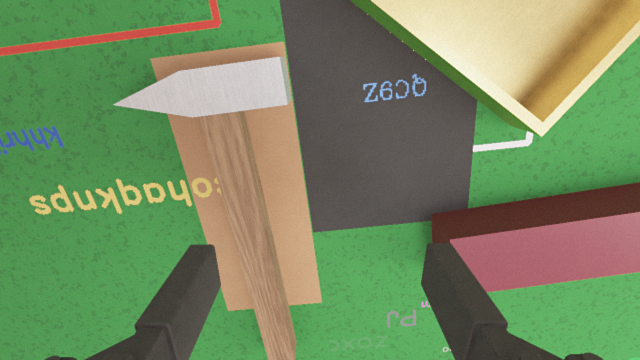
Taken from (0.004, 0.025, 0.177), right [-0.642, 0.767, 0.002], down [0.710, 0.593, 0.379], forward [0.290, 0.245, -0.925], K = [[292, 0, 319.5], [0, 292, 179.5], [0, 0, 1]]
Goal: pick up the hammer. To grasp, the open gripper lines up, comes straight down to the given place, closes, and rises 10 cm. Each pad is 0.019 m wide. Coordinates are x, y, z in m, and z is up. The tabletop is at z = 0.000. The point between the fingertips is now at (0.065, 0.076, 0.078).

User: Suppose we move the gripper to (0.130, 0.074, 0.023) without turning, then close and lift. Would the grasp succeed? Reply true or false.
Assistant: false

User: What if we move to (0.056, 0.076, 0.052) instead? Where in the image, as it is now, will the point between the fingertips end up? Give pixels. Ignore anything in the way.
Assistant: (331, 219)

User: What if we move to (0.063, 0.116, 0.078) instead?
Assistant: (390, 309)
